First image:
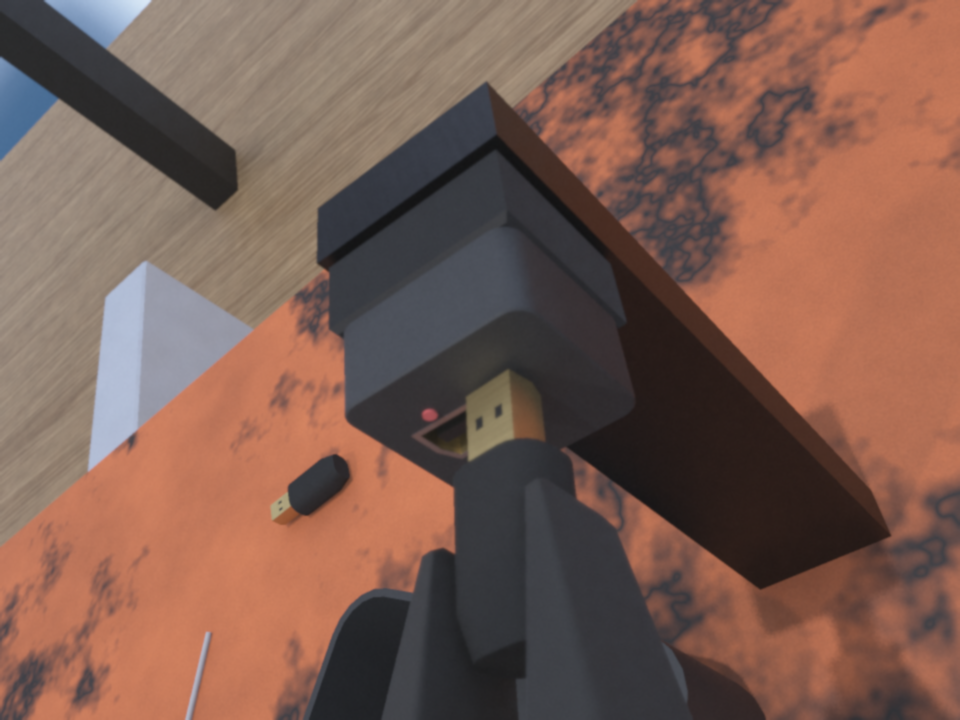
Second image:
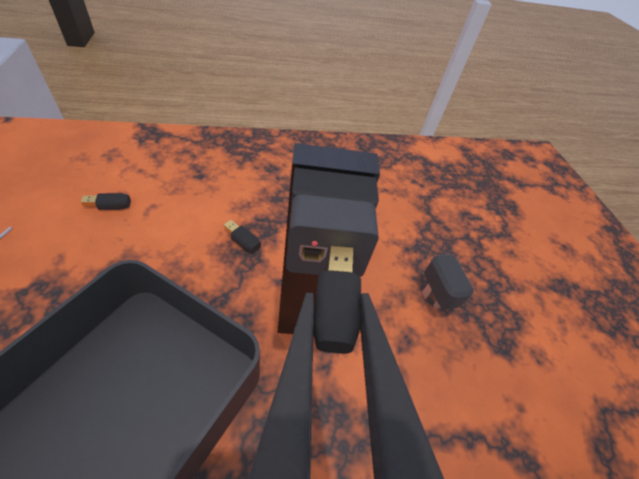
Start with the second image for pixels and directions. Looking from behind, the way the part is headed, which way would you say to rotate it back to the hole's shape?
Clockwise.

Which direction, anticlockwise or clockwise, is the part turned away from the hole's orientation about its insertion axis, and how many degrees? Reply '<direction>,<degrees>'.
anticlockwise,7.9

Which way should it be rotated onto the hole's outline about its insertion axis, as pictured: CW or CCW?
CW

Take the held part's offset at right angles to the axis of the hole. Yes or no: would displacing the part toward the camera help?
No

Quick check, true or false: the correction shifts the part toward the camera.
False

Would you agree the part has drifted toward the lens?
Yes

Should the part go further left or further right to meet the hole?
left

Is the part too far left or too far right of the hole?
right

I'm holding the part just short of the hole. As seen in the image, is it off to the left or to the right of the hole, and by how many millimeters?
To the right, 10.9 mm

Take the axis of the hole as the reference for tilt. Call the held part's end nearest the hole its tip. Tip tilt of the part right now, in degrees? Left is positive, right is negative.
-4.3°

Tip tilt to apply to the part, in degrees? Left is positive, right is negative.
+4.3°

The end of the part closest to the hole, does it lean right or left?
It leans right.
